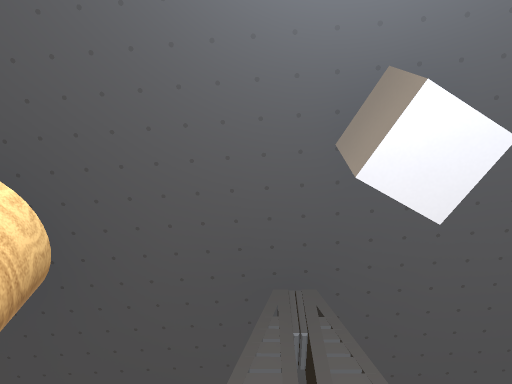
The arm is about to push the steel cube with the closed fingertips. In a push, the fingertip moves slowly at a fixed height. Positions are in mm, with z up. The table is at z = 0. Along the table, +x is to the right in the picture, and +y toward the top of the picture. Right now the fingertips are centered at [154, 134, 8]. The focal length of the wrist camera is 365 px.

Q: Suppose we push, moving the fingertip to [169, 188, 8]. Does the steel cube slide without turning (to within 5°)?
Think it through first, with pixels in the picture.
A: The push goes from [294, 306] to [362, 141].
In the picture, it goes mostly up.
The center of mass is at [413, 141]. Projected to the push's height, it's at [407, 137].
The push's line passes left of the center of mass.
Pushing up, left of the center of mass, turns it clockwise.
Answer: No

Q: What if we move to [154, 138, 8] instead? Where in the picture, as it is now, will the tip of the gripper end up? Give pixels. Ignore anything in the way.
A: [294, 296]

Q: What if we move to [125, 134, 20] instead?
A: [194, 335]
